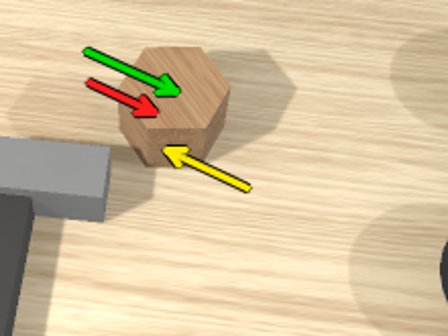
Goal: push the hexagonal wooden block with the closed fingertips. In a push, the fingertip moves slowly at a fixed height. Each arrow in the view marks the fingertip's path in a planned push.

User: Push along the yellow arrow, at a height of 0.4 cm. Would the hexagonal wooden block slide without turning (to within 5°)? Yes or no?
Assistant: No
